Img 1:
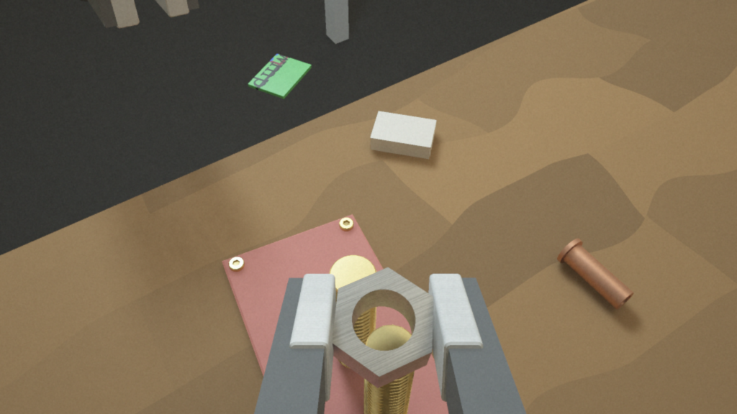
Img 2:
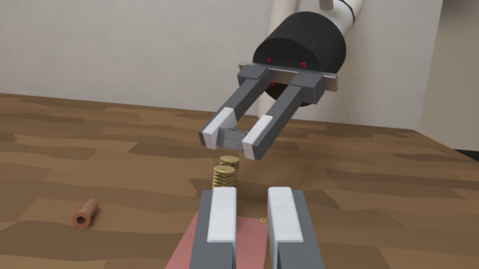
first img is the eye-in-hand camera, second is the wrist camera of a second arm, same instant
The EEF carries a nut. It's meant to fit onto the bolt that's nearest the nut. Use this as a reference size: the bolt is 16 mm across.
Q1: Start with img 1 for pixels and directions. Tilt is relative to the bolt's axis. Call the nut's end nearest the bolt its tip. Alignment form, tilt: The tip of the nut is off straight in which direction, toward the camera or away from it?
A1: The tip is off straight by 9° away from the camera.
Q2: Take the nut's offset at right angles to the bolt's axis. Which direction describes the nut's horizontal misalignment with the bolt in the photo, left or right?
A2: Left
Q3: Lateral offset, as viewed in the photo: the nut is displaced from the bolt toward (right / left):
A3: Left
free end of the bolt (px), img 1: [391, 347]
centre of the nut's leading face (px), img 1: [382, 334]
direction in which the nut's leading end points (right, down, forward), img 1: [-0.01, 0.50, 0.87]
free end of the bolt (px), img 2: [230, 158]
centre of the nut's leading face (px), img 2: [234, 147]
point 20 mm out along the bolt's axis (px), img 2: [232, 133]
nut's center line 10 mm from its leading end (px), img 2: [236, 135]
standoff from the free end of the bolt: 0.0091 m
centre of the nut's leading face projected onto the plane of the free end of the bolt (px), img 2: [233, 159]
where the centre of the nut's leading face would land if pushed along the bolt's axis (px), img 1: [381, 348]
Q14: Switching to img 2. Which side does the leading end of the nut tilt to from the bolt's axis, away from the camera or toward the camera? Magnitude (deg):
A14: 8 degrees toward
